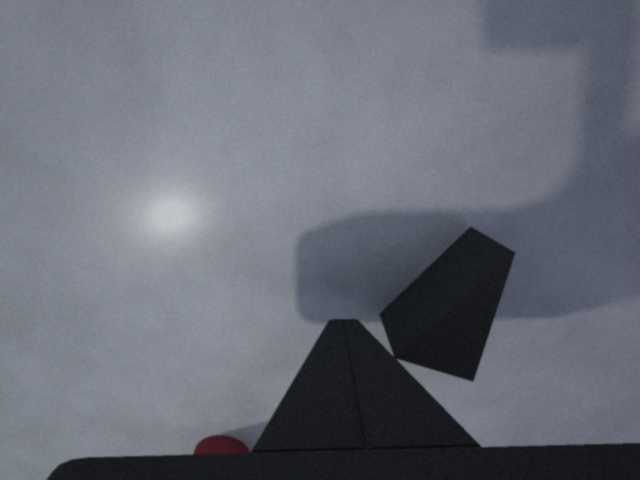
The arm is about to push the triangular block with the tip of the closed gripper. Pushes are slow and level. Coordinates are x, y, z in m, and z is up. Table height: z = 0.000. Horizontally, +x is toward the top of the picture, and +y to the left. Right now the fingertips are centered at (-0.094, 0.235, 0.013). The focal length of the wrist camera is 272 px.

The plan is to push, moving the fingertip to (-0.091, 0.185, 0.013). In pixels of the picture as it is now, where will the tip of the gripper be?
(453, 316)

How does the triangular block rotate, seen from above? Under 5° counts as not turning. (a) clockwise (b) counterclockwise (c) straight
b

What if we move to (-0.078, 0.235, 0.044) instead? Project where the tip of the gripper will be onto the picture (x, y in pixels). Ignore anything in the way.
(352, 342)

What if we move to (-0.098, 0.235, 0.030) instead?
(346, 356)
